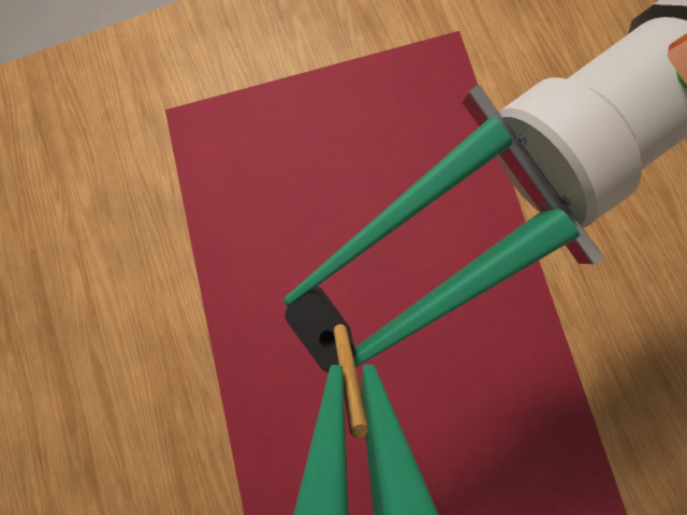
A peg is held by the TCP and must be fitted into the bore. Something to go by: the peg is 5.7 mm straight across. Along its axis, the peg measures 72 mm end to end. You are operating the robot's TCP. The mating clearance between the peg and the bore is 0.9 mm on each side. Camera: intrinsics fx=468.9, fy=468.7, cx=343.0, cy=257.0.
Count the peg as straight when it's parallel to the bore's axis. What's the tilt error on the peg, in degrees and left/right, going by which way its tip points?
4° left

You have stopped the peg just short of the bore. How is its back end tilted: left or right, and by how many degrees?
Right, 4°

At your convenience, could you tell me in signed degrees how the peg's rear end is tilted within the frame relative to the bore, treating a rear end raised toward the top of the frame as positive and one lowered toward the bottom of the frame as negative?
-16°

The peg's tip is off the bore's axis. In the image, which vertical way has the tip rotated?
Up

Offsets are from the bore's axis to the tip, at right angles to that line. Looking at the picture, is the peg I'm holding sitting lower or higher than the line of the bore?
higher

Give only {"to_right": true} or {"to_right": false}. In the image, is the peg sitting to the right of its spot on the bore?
{"to_right": true}

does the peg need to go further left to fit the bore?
yes
